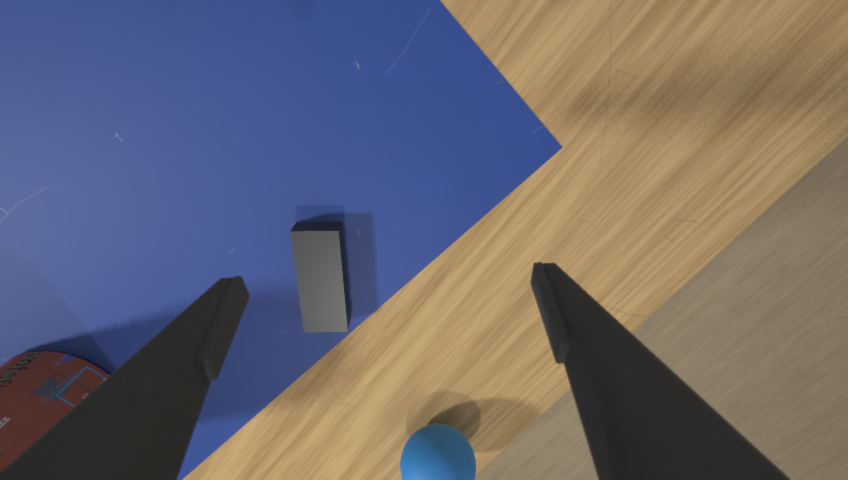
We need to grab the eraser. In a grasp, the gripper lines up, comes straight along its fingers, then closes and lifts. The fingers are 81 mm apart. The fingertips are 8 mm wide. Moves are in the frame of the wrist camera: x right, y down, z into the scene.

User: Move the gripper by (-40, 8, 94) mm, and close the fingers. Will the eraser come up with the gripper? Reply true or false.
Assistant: true

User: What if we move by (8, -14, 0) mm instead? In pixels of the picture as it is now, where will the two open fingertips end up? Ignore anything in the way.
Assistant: (273, 234) and (558, 221)

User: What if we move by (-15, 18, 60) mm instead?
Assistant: (269, 312) and (461, 303)

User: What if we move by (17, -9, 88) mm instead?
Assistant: (356, 247) and (522, 240)

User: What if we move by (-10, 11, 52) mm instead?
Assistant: (273, 298) and (474, 288)
